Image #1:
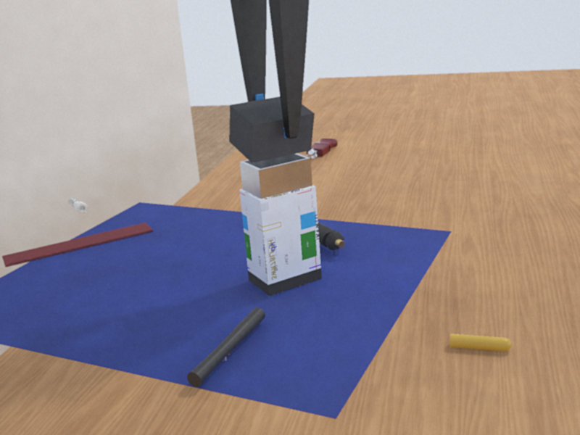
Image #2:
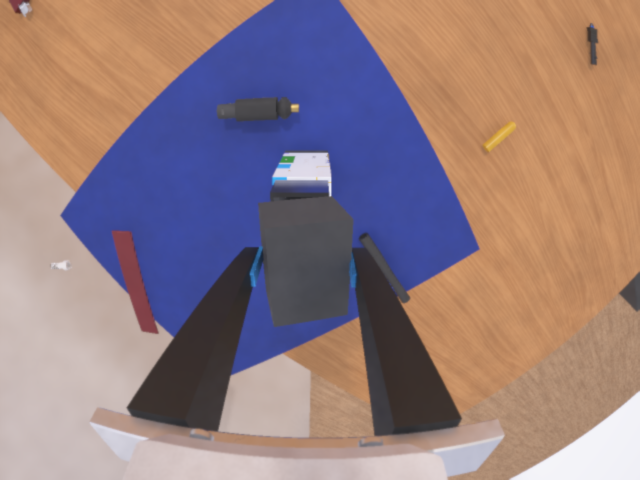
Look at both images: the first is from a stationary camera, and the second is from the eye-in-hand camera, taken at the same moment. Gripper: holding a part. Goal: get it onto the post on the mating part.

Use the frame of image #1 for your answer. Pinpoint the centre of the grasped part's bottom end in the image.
(269, 146)
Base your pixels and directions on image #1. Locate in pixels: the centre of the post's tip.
(274, 159)
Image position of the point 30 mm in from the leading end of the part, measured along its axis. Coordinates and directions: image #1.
(272, 111)
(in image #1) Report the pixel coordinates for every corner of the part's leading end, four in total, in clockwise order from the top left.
(229, 141), (286, 130), (311, 150), (251, 163)
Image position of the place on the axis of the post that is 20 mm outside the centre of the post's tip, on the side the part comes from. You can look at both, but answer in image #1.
(272, 135)
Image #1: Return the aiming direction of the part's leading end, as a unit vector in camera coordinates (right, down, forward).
[-0.07, 0.84, 0.54]
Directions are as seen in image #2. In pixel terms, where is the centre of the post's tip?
(300, 231)
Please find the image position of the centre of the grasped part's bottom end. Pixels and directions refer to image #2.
(297, 245)
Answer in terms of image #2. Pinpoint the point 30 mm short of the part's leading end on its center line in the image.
(309, 274)
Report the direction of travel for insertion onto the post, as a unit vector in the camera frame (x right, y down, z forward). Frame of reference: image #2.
[0.00, -0.46, 0.89]
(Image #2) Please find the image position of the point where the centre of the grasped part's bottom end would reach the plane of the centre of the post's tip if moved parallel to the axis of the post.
(298, 236)
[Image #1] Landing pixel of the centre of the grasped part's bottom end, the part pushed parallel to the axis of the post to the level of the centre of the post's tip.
(271, 160)
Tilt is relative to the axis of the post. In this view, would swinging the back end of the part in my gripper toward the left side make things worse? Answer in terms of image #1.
No
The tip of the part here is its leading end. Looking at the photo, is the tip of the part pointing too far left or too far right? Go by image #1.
It's pointing too far left.
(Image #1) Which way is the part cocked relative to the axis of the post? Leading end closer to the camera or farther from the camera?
Farther
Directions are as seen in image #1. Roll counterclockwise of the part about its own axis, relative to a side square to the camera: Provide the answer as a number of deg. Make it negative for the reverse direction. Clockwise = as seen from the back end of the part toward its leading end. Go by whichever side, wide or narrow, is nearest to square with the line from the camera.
31
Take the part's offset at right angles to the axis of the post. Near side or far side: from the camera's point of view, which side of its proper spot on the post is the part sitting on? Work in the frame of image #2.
Far side
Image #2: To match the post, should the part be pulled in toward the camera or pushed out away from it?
Pulled in
